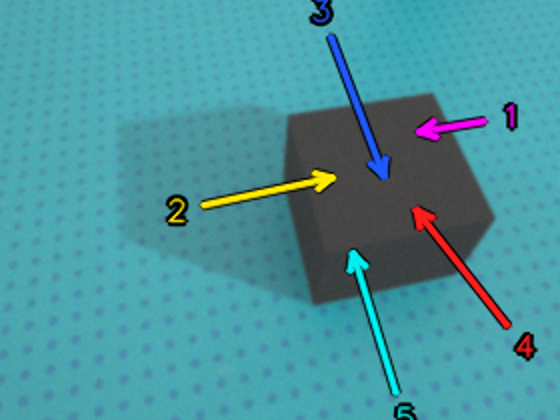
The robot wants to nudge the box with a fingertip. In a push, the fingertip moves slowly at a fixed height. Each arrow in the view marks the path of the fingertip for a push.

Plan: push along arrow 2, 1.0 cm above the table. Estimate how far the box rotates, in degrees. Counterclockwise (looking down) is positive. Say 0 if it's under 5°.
-45
